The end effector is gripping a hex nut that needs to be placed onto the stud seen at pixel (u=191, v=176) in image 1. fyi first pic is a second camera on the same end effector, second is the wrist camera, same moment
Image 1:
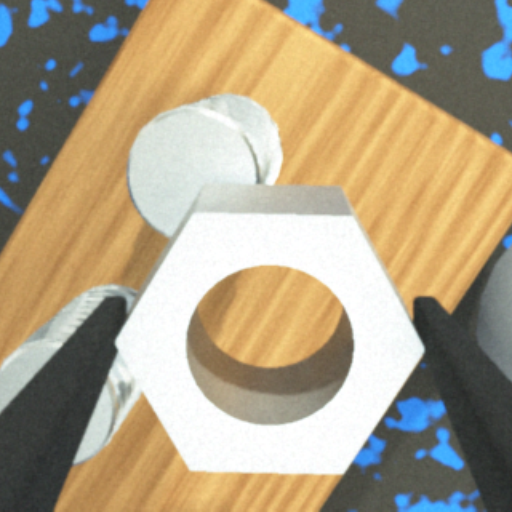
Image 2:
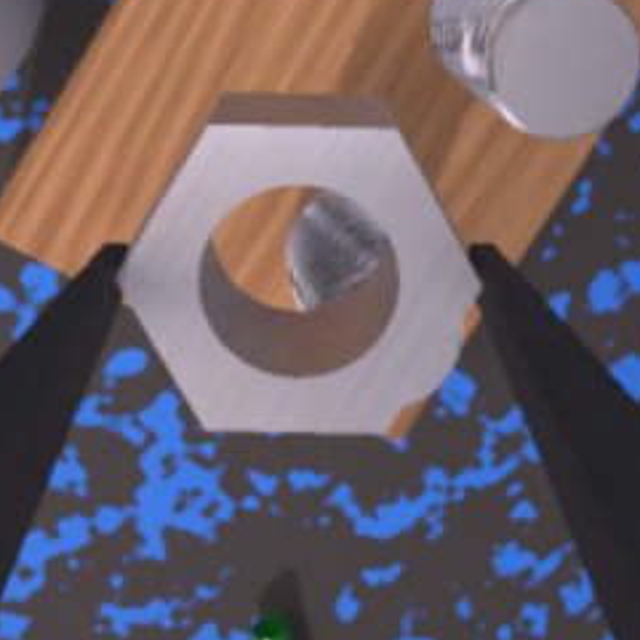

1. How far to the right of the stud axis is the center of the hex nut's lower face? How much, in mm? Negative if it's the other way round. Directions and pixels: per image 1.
11.3
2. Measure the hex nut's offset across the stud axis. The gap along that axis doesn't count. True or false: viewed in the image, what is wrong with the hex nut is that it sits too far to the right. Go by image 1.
True
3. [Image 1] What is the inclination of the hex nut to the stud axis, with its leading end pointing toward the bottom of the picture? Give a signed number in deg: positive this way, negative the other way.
-3
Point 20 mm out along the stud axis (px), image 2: [426, 434]
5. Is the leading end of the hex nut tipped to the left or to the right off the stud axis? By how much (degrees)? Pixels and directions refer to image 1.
7° left
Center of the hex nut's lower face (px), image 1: [269, 297]
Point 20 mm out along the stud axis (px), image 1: [157, 203]
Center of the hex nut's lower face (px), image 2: [298, 227]
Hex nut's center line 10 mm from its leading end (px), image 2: [298, 257]
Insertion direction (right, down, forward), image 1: [0.11, -0.08, 0.99]
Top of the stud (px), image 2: [388, 342]
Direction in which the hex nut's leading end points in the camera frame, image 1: [0.00, -0.13, 0.99]
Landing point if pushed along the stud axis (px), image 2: [296, 220]
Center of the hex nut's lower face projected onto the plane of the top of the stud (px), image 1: [271, 292]
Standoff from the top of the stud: 2.2 mm
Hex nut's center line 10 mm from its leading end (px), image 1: [269, 324]
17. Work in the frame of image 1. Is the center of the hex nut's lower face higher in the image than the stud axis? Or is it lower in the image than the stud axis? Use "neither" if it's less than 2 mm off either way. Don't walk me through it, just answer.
Lower
